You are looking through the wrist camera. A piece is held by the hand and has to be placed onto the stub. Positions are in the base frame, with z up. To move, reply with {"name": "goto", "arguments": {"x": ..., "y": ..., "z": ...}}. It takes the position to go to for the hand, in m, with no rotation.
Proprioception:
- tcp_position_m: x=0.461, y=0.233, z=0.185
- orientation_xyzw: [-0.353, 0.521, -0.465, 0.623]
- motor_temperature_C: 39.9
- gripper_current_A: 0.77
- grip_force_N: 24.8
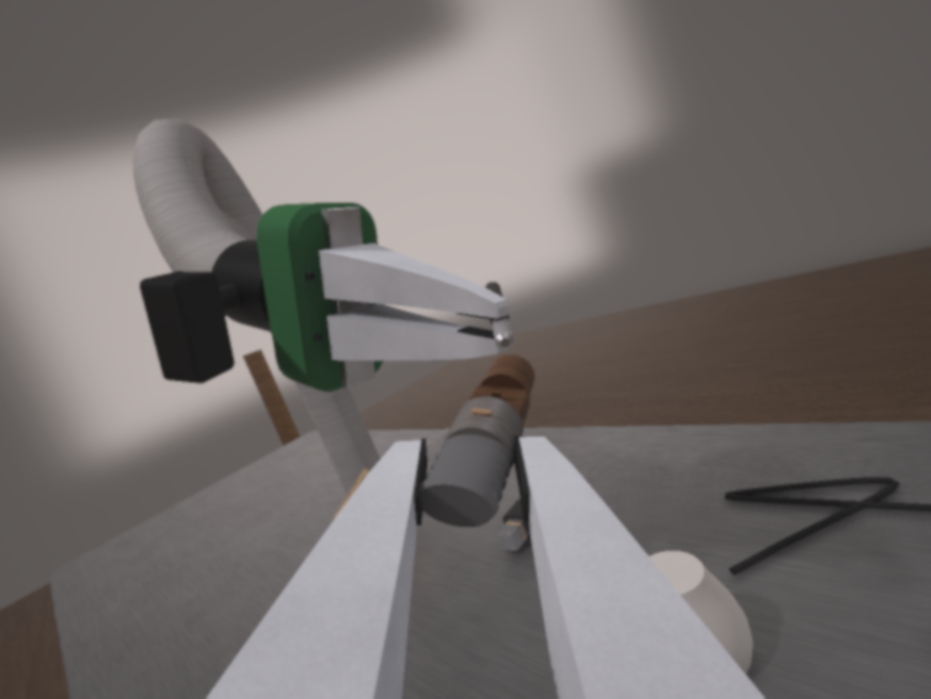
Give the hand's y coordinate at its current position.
0.233 m
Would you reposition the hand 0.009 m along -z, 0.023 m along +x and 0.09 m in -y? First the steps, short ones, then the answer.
Now at x=0.461, y=0.233, z=0.185
Move by x=0.023, y=-0.090, z=-0.009
x: 0.461 + 0.023 = 0.484
y: 0.233 - 0.090 = 0.143
z: 0.185 - 0.009 = 0.176
So: {"name": "goto", "arguments": {"x": 0.484, "y": 0.143, "z": 0.176}}
